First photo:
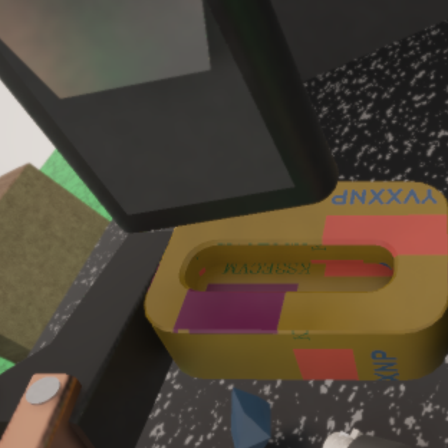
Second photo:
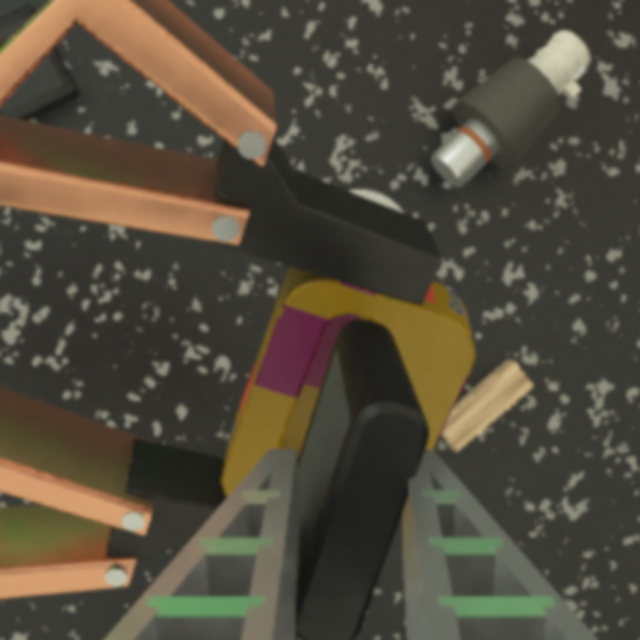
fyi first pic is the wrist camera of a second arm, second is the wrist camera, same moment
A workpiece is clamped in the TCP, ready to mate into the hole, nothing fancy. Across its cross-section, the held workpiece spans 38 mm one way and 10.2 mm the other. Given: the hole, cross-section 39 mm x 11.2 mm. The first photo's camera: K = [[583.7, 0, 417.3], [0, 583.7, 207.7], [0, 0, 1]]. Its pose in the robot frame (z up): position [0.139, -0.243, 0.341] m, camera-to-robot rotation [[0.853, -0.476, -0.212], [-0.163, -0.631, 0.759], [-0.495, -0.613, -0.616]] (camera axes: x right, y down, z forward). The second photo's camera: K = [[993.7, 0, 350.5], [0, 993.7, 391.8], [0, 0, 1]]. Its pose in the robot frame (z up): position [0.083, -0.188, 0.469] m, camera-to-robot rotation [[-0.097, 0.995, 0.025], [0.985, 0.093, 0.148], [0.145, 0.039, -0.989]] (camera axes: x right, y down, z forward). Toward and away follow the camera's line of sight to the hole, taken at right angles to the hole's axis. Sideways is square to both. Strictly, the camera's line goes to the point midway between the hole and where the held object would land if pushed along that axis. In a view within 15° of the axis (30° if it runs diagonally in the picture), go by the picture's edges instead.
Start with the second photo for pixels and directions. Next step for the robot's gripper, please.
Swing the workpiece's tail end 4° left and 9° away from the camera, pivoting on its leading end. Roll it 2° clockwise, as seen from its tail end. Move the workpiece 2.3 mm left and 6.4 mm away from the camera. Then guide it straight in.

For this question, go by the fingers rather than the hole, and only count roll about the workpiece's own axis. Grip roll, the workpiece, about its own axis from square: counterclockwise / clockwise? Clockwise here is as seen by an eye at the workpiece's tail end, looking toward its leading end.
clockwise
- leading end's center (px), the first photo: [230, 201]
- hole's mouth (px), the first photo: [289, 264]
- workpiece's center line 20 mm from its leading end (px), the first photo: [171, 102]
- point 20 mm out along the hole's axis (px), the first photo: [265, 185]
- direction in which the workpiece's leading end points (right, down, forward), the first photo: [0.21, 0.70, 0.68]
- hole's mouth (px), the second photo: [327, 405]
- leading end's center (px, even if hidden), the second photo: [339, 420]
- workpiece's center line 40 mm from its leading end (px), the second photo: [356, 525]
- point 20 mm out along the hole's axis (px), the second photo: [324, 462]
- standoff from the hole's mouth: 16.2 mm
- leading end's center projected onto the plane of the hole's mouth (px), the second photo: [340, 376]
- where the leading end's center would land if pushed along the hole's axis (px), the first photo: [253, 263]
